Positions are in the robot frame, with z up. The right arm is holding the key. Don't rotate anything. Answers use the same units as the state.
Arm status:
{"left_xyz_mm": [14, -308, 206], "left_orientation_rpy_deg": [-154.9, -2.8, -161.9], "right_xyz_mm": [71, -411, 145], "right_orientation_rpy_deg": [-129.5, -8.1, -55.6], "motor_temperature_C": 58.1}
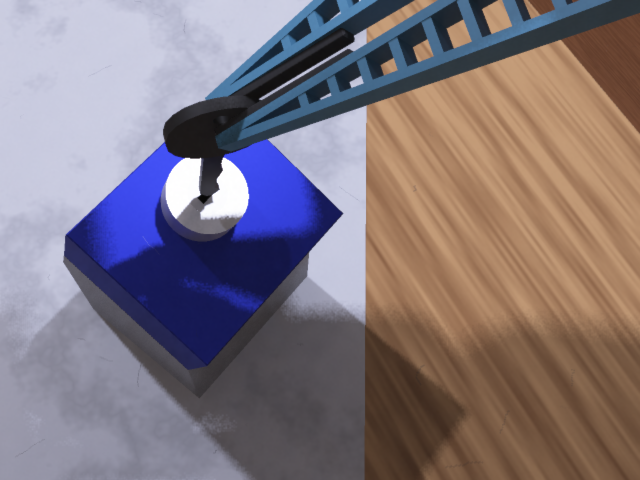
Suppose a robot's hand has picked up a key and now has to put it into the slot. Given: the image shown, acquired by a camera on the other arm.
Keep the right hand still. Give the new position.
[71, -411, 145]
